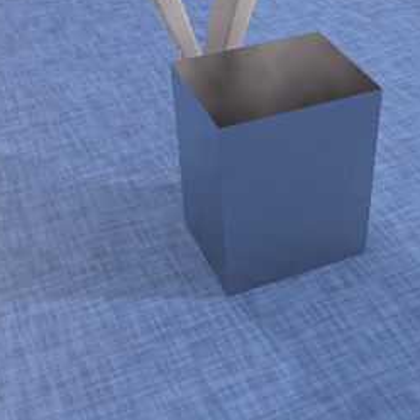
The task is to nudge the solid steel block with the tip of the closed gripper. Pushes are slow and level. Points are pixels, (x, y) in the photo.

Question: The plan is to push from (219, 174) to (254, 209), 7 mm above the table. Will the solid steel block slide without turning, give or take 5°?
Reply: Yes
